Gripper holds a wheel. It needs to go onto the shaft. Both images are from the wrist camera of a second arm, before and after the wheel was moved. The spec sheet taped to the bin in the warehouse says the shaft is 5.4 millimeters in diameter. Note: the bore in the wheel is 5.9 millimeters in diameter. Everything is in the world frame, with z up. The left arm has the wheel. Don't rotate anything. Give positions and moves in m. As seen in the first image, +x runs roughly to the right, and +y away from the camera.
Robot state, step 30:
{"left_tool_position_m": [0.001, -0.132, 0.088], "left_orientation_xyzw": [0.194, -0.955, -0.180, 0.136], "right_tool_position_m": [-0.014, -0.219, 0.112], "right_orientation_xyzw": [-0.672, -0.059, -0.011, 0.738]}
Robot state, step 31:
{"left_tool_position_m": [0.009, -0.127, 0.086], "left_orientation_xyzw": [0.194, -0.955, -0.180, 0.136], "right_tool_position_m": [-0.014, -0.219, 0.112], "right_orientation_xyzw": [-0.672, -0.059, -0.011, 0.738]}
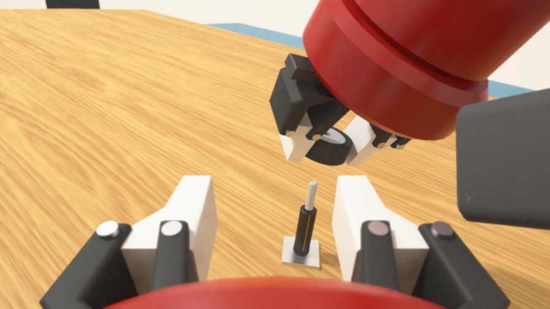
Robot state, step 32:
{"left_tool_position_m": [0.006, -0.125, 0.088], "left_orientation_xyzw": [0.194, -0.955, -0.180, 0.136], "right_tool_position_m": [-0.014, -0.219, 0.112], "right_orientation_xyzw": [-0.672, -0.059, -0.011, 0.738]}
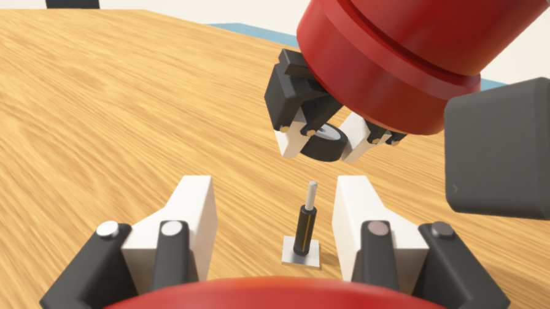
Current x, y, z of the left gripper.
[0.006, -0.125, 0.088]

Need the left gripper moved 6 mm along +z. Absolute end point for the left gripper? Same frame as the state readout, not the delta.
[0.006, -0.125, 0.094]

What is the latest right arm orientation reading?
[-0.672, -0.059, -0.011, 0.738]
